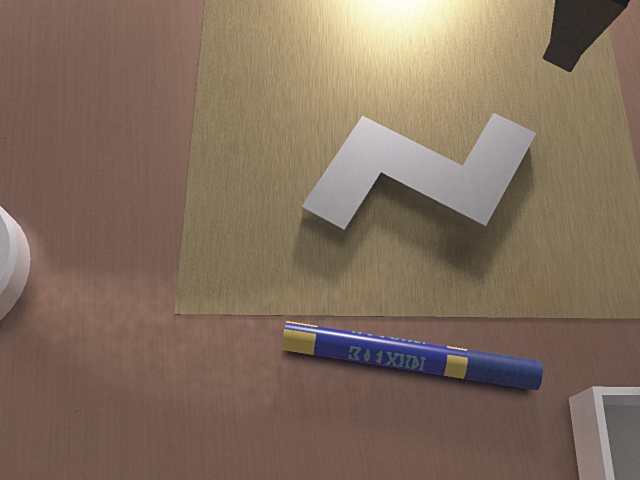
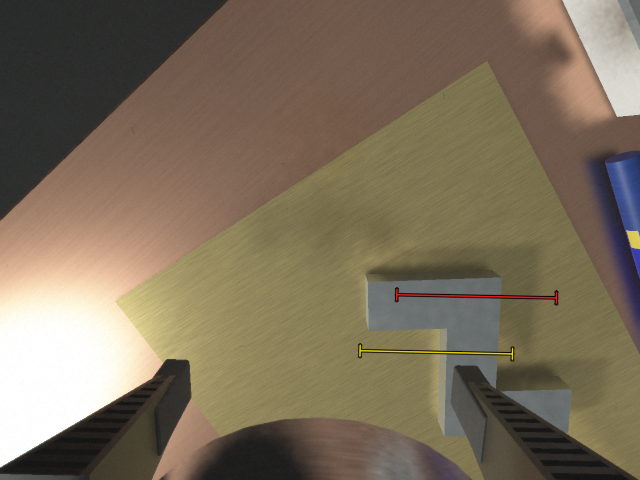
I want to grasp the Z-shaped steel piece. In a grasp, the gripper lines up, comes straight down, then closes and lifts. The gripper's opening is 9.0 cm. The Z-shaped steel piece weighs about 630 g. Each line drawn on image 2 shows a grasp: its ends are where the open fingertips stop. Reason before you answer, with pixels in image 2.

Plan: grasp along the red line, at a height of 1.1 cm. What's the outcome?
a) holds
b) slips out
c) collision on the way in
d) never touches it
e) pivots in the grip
Open fingertips: [396, 294] and [556, 297]
Way in: a finger hits the Z-shaped steel piece at [394, 308].
Answer: c
